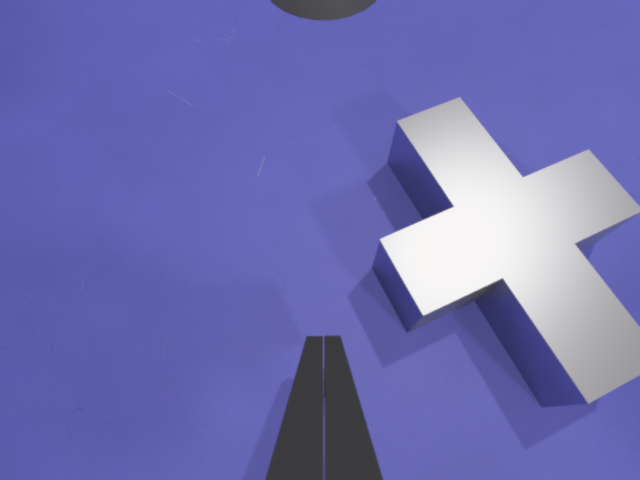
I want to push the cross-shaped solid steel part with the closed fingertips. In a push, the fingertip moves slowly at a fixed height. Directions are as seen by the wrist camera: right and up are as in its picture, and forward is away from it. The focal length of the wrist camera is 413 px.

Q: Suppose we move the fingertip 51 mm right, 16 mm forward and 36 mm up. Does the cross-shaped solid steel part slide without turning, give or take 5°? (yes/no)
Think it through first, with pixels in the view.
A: The push goes from [323, 353] to [511, 203].
In the view, it goes mostly right.
The center of mass is at [497, 241]. Projected to the push's height, it's at [502, 236].
The push's line passes above the center of mass.
Pushing right, above the center of mass, turns it clockwise.
Answer: no
